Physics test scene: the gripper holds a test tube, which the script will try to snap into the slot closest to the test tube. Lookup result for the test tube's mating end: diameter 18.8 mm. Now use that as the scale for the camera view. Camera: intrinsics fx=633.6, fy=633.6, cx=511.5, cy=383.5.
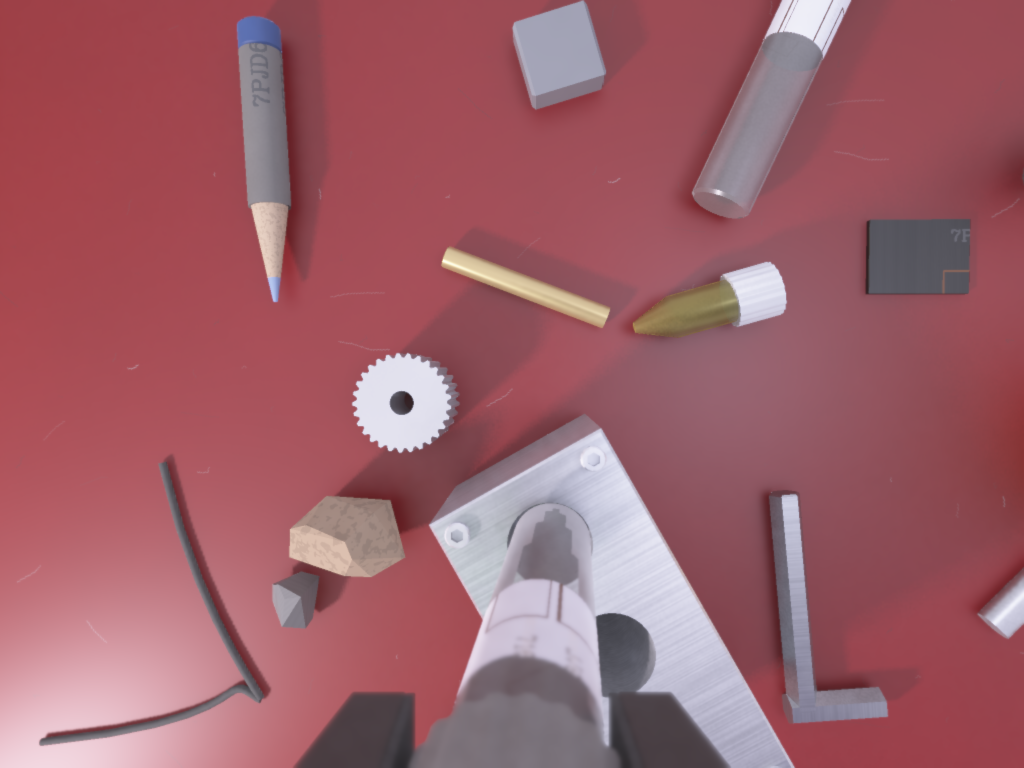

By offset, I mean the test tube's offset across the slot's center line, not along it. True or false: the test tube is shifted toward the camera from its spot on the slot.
True
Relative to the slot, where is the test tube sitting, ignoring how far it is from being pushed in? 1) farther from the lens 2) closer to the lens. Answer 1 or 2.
2
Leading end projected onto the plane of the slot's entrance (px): x=551, y=535
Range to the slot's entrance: 16.5 cm
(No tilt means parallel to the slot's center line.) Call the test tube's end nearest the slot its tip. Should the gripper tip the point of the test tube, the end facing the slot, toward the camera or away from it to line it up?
Away from it
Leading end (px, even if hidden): x=551, y=540
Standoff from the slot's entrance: 4 mm
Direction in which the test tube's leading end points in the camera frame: [0.10, -0.06, 0.99]
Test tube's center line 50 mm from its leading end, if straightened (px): x=558, y=620
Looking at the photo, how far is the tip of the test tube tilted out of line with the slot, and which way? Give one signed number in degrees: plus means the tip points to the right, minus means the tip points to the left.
4°
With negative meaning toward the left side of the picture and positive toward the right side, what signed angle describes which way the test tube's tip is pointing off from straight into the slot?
+4°
